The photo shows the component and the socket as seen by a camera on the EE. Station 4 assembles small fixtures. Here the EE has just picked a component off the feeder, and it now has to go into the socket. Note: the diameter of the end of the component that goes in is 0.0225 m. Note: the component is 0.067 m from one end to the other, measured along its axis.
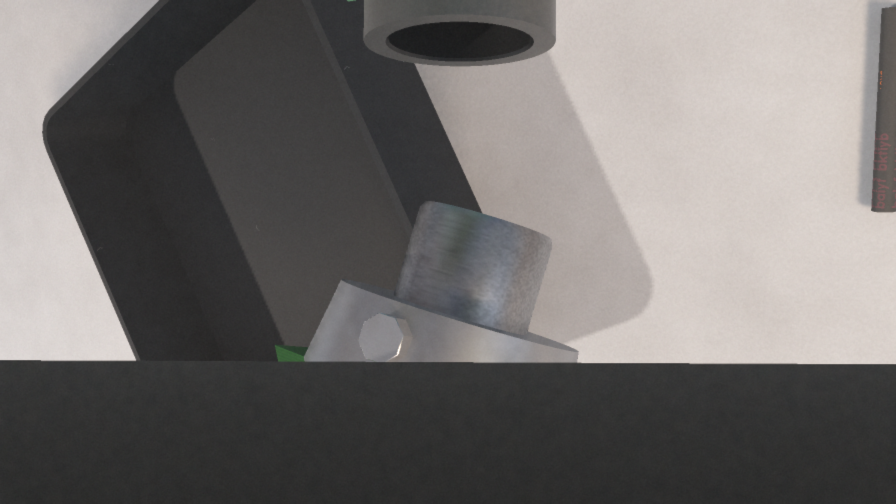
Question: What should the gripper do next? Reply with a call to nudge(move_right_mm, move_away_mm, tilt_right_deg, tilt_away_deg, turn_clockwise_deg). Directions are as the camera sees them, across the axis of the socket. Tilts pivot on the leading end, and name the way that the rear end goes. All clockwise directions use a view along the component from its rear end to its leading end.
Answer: nudge(-4.8, -0.5, 16, 1, 0)
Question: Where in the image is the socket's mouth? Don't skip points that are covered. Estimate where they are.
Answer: (459, 43)
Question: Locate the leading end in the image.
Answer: (487, 220)
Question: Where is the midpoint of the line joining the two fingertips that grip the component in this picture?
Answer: (434, 439)
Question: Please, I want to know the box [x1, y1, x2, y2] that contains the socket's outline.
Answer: [389, 22, 530, 60]
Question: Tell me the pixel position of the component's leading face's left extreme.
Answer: (425, 202)
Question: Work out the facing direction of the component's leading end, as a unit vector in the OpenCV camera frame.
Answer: [0.29, -0.96, 0.03]
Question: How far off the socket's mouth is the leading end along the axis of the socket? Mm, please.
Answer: 28.8 mm
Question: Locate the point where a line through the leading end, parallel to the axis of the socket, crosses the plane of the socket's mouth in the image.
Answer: (488, 44)
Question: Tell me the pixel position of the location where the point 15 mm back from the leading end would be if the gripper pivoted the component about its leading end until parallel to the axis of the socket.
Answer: (487, 312)
